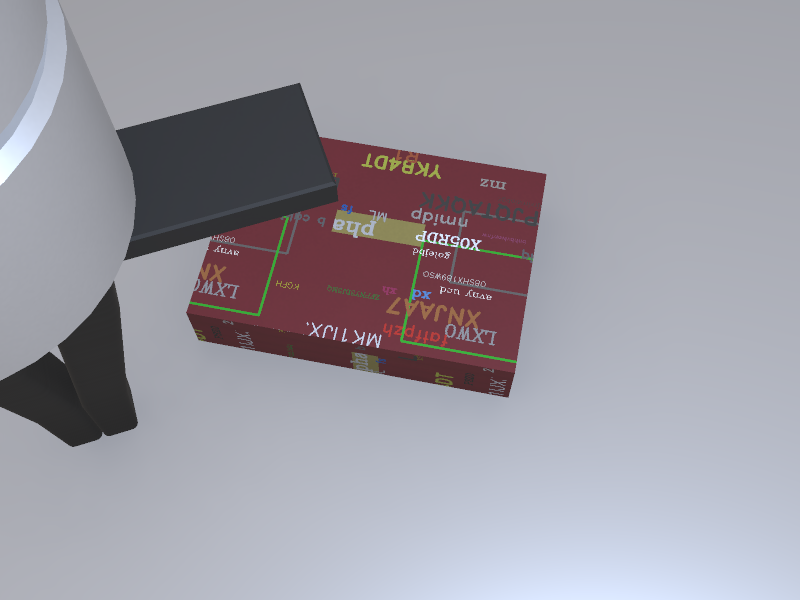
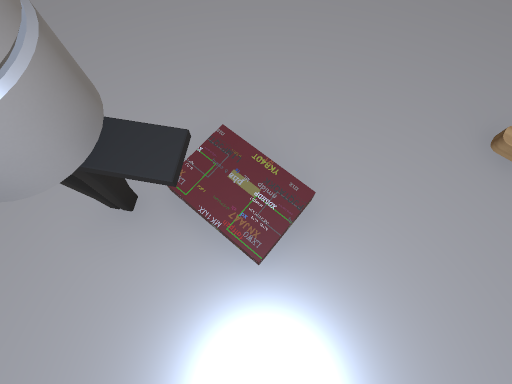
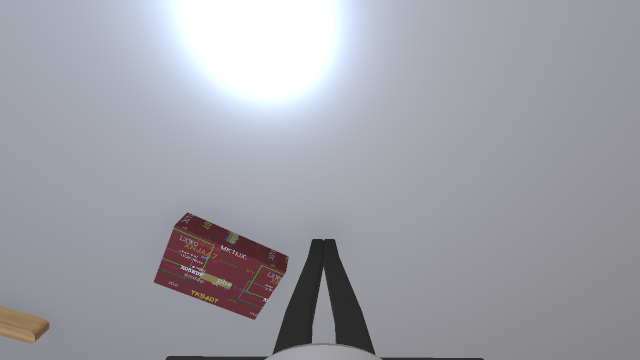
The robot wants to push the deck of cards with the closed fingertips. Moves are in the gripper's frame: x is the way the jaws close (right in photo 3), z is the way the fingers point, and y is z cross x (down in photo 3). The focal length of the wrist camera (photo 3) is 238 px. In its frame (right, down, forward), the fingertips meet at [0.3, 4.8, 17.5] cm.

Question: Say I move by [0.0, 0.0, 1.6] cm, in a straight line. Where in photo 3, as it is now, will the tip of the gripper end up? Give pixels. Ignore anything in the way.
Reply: [323, 232]

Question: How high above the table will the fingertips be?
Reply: -1.1 cm

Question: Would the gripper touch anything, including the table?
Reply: Yes

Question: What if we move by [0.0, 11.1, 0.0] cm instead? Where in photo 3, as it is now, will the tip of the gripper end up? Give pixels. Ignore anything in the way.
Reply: [323, 343]

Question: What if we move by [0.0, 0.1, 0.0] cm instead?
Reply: [323, 247]

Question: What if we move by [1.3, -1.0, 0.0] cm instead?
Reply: [342, 234]

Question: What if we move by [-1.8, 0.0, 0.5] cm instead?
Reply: [299, 241]
